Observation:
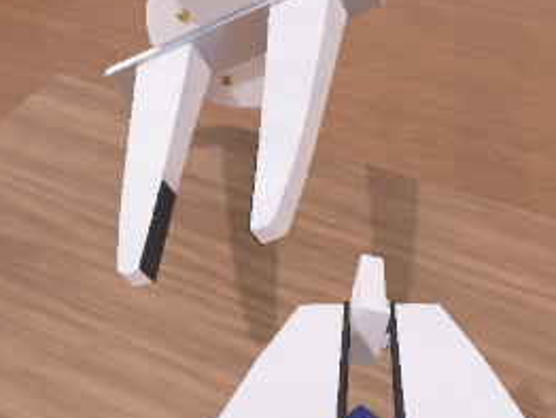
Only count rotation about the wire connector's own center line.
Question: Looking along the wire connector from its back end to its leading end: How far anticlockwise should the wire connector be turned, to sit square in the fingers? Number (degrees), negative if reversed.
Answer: 14
